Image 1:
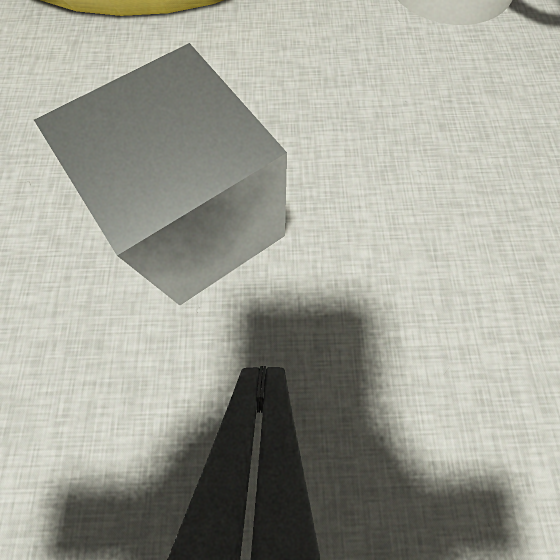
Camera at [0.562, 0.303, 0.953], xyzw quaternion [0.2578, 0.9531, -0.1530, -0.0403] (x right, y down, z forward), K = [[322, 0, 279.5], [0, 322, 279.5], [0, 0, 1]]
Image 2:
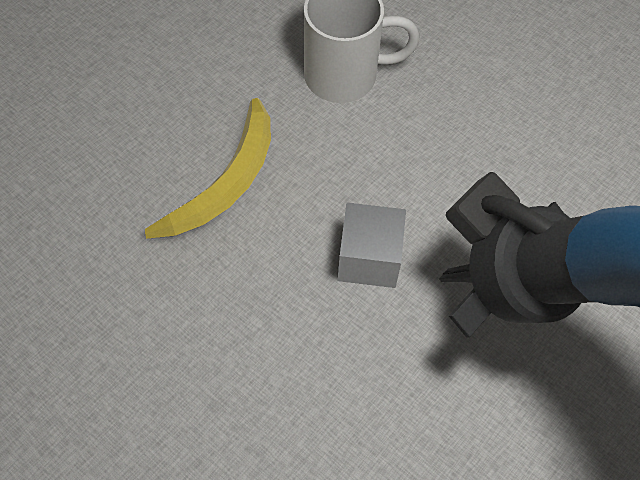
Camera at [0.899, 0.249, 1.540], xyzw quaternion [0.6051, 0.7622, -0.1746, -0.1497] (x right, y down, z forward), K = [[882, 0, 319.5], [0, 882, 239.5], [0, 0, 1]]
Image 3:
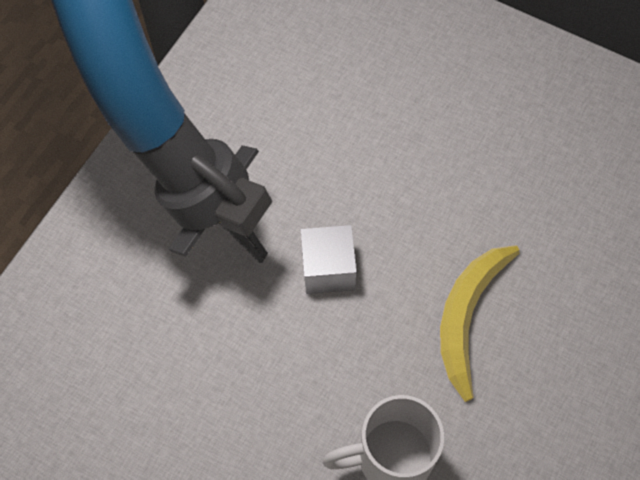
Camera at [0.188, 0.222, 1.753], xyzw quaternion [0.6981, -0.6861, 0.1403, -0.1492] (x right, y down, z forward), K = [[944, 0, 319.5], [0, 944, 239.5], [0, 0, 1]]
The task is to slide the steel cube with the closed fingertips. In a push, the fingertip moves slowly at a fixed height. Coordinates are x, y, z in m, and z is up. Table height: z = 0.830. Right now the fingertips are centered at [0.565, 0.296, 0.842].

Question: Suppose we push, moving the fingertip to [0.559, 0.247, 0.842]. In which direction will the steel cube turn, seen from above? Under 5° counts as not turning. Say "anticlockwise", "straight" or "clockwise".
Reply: straight
